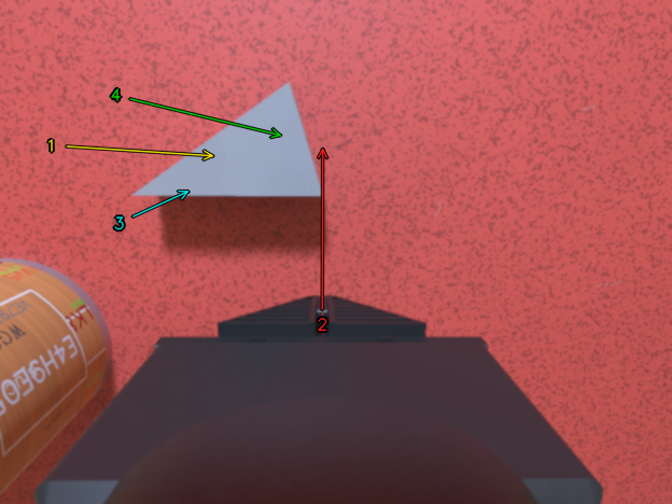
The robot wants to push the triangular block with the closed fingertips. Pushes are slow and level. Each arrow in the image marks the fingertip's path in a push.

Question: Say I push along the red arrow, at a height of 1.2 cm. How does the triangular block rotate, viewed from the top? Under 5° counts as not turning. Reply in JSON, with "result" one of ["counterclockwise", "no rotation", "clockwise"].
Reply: {"result": "counterclockwise"}
